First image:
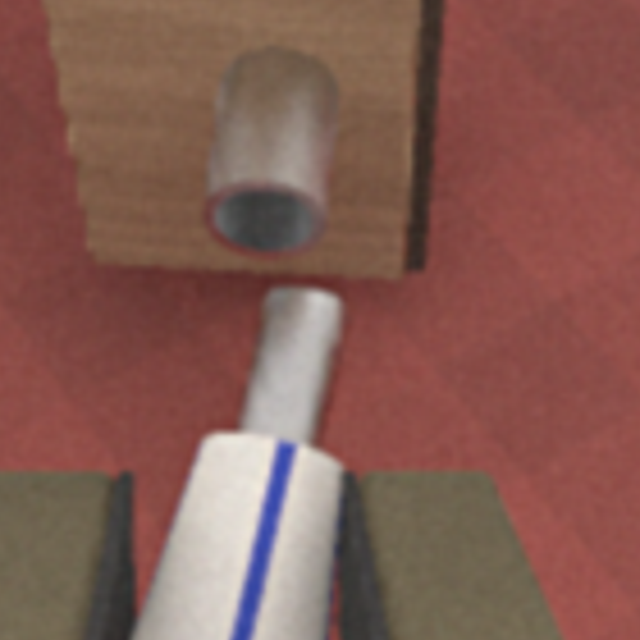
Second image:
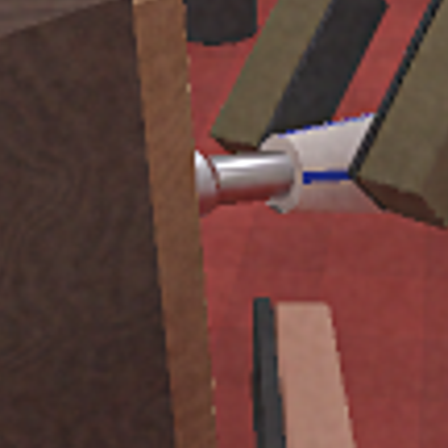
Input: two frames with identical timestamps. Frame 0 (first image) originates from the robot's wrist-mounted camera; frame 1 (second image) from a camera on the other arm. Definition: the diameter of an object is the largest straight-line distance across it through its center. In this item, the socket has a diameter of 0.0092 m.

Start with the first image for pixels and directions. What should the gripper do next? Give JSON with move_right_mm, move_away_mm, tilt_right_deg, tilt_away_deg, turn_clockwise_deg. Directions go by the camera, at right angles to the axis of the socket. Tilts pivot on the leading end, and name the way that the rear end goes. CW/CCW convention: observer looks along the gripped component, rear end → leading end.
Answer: {"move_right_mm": -5.1, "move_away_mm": -4.0, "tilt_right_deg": 6, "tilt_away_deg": -14, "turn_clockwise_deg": 0}
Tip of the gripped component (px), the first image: (309, 306)
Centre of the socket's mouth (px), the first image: (264, 221)
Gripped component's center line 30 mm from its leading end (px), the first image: (239, 612)
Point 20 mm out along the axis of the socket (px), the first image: (242, 399)
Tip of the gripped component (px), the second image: (205, 182)
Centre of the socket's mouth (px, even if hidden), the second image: (192, 181)
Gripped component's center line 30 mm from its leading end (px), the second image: (342, 167)
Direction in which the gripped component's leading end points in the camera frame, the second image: [-0.83, 0.09, -0.55]
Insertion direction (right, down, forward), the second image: [-0.76, 0.35, -0.55]
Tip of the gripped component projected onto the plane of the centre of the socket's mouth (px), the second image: (175, 196)
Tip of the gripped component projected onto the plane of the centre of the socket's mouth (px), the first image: (314, 252)
